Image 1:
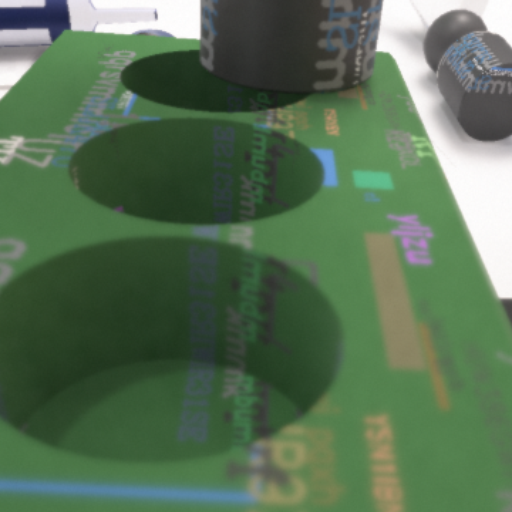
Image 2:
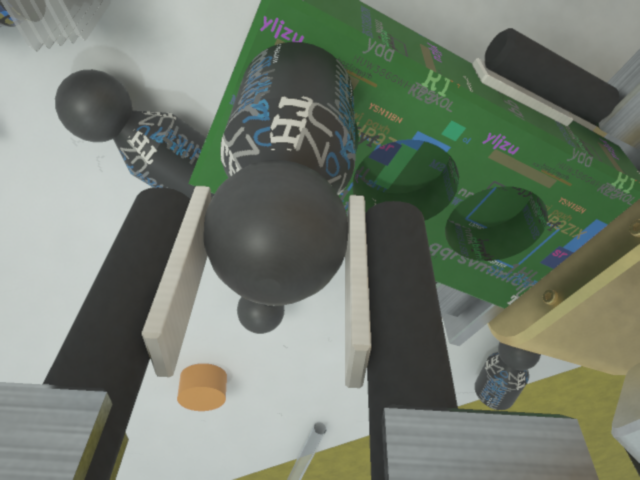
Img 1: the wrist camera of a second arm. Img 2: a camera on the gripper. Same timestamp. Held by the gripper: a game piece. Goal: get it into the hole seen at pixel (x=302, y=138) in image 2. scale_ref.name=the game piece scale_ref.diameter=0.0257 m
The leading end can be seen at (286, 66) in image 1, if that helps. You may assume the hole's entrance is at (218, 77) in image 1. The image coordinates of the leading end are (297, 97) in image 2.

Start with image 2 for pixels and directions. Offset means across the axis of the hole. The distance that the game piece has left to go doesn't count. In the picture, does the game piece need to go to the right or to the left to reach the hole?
It needs to go to the right.
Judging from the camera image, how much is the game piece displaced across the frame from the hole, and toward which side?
2.5 mm toward the left
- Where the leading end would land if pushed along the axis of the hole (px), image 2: (297, 96)
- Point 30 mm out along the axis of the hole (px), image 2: (292, 218)
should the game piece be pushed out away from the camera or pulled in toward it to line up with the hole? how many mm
pushed out away from the camera, 11.0 mm
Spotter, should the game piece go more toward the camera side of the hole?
No
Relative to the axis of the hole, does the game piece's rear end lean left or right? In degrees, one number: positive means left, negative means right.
0
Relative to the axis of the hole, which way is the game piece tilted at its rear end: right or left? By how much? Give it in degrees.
0°
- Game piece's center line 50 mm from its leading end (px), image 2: (274, 249)
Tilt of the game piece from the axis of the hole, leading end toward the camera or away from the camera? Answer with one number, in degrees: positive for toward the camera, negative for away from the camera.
0
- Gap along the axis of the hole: 0.0006 m
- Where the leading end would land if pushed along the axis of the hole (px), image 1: (286, 70)
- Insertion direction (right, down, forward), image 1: [-0.06, 0.79, 0.61]
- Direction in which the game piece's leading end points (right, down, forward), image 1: [-0.06, 0.79, 0.61]
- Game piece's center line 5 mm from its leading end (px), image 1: (289, 30)
